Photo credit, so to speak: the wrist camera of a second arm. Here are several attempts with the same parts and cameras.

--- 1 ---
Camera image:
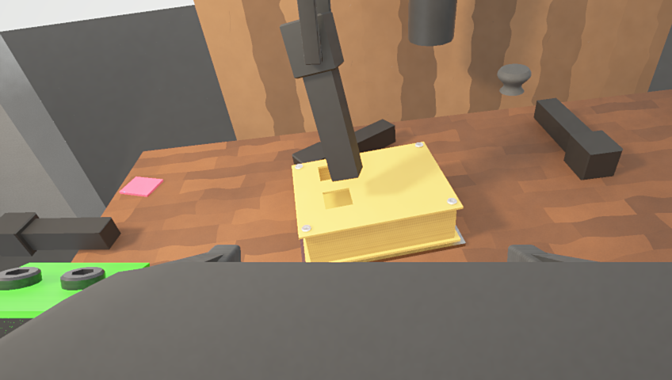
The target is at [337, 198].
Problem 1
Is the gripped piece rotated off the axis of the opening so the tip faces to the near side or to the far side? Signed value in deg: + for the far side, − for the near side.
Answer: -15

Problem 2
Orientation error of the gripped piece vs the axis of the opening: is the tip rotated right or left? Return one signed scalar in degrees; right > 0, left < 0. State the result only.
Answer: +7

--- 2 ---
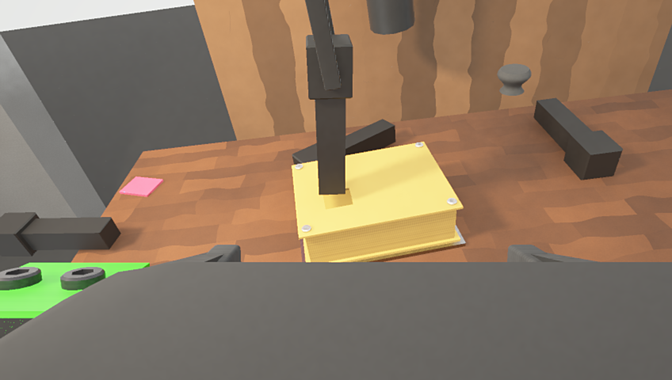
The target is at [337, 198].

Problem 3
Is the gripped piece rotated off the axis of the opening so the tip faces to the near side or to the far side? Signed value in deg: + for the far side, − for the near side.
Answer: -4

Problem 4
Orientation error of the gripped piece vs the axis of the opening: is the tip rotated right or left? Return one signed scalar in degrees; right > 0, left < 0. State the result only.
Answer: -7

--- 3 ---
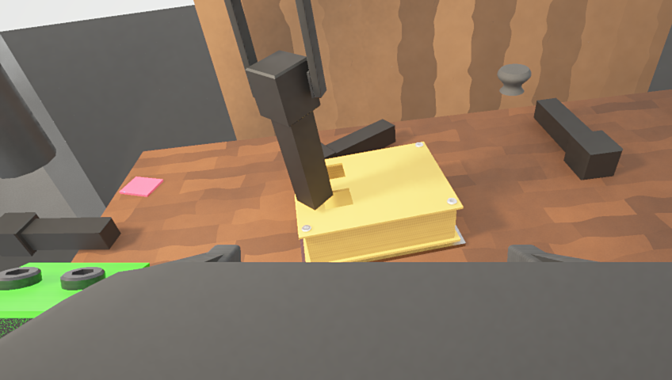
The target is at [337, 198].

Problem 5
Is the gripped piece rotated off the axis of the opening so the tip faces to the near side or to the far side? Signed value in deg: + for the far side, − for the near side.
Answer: +3

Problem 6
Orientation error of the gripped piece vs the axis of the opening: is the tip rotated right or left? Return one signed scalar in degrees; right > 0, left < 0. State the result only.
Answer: +3
